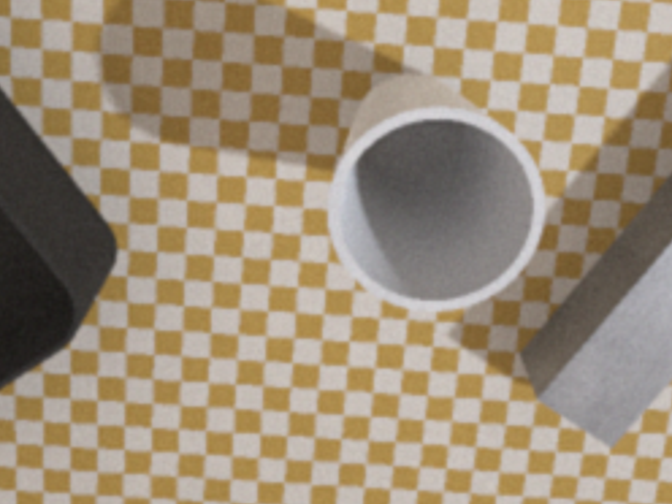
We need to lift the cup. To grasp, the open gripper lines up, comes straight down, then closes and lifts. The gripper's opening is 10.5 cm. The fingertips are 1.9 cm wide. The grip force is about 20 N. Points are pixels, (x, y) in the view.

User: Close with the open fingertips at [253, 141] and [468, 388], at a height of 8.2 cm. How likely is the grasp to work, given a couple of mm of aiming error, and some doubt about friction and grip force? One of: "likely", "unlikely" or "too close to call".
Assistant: too close to call
